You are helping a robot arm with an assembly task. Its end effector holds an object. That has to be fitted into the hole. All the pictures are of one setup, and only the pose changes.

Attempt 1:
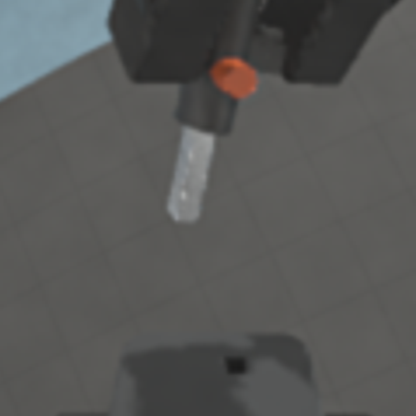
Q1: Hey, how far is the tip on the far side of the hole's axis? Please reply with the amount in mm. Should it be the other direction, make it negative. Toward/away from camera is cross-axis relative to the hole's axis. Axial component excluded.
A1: 0
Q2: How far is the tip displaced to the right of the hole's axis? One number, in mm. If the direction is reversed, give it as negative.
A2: -8
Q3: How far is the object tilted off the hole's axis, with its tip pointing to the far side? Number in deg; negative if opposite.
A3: 4
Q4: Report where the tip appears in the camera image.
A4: (182, 215)

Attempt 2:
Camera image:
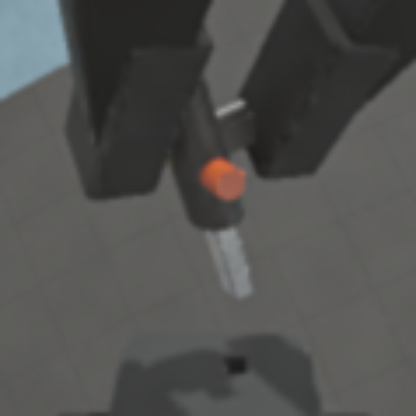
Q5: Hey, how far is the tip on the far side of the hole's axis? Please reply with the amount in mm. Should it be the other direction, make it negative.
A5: 2
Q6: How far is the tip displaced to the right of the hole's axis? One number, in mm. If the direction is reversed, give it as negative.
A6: 0
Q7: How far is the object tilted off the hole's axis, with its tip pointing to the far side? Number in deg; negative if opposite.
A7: 15
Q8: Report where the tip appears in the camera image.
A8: (238, 289)

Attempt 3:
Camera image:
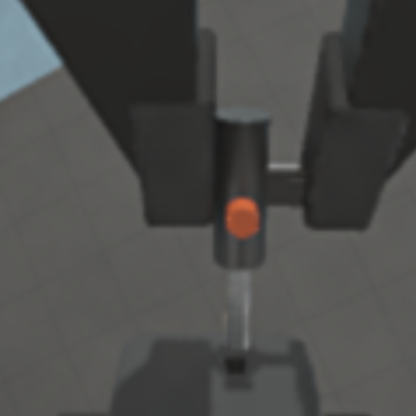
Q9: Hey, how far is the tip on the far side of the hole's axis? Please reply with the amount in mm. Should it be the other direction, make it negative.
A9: 0
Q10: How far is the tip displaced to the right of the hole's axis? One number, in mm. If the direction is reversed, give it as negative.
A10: 0
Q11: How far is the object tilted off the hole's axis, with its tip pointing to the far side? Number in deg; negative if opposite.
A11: 0
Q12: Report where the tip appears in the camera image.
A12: (236, 343)

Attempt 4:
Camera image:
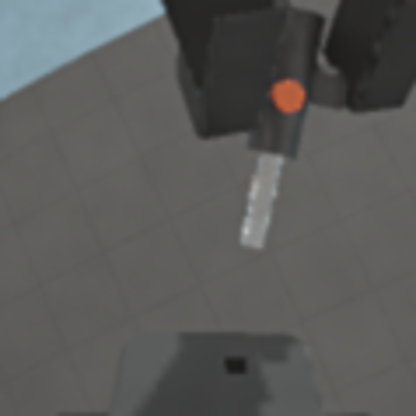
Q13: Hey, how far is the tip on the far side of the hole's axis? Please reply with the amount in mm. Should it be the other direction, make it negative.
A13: 4
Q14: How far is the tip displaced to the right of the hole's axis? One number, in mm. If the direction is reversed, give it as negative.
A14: 2
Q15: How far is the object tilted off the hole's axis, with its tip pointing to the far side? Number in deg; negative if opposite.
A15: -11
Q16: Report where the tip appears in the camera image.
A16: (251, 244)

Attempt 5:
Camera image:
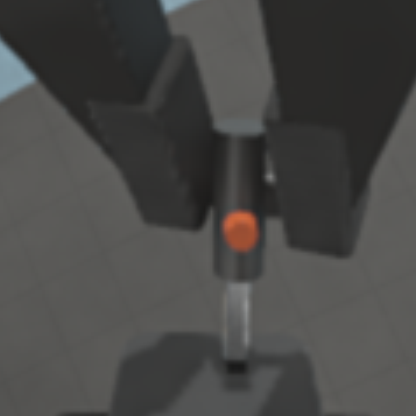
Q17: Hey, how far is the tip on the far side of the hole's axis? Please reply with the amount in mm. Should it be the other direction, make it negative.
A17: 0
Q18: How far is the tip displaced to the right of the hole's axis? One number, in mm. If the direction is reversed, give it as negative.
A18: 0
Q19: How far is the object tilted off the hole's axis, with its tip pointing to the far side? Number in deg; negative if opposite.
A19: 1
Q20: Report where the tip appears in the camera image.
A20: (235, 352)

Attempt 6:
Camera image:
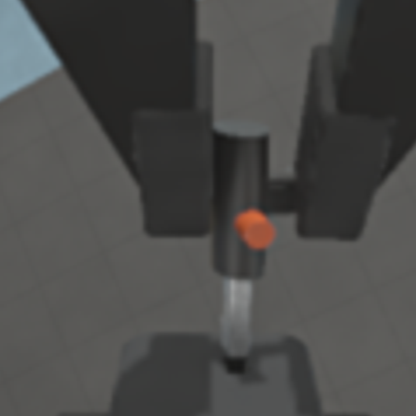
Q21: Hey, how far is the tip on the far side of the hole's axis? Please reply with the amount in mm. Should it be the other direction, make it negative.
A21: 2
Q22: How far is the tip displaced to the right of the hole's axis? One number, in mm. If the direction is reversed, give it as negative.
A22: 0
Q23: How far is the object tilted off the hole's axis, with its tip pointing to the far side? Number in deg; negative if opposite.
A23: 1
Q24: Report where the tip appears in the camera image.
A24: (235, 349)

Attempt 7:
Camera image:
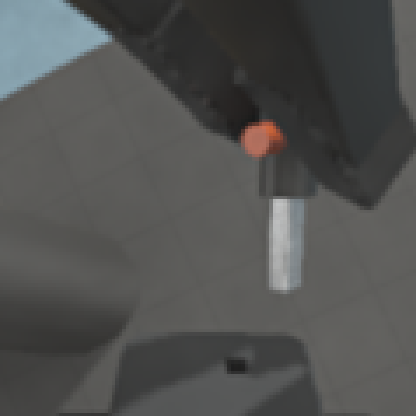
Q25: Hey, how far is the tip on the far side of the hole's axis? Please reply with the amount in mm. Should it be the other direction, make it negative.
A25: 1
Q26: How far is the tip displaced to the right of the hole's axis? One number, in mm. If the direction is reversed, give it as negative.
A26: 7
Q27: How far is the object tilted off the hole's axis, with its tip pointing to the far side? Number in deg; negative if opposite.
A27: -5
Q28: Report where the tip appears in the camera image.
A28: (284, 286)
